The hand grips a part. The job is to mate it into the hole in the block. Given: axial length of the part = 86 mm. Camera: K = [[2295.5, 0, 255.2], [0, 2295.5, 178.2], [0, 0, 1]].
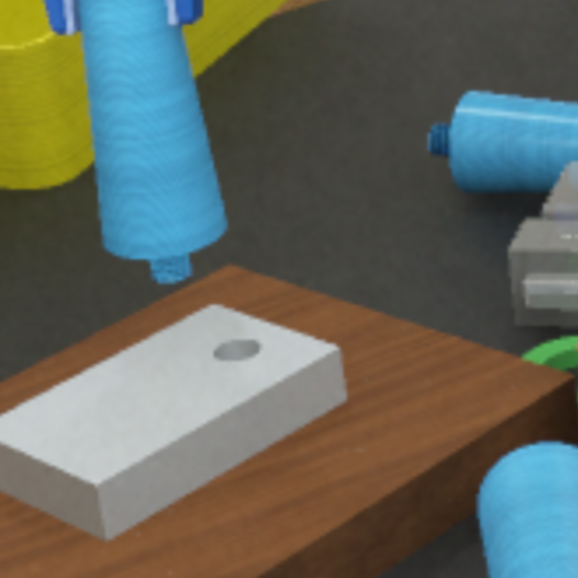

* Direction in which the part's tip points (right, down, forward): [0.14, 0.92, 0.38]
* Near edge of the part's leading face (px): [173, 282]
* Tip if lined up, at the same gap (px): [230, 309]
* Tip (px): [172, 274]
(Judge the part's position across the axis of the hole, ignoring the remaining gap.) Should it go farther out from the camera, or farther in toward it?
Farther in toward the camera, 25 mm.
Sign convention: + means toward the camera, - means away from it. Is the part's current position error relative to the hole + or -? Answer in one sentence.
The error is -.
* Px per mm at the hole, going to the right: 4.3
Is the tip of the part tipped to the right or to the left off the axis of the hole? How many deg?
0°
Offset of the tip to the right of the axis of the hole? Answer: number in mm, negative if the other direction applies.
-12
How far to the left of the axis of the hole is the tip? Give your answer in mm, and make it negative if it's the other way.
12
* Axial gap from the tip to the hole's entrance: 11 mm
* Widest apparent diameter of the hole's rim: 49 px
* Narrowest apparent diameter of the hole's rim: 21 px
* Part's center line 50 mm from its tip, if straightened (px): [139, 80]
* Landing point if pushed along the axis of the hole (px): [178, 313]
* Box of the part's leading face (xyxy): [152, 265, 191, 283]
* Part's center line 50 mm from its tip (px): [139, 80]
